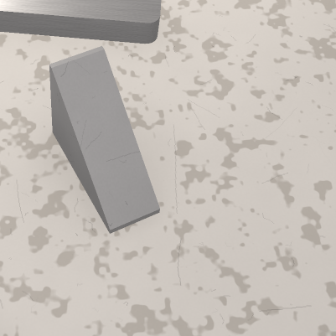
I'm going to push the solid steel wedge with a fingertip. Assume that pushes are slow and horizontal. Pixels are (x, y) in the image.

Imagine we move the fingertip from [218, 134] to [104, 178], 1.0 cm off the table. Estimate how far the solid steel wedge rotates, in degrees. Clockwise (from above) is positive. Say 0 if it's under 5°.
49
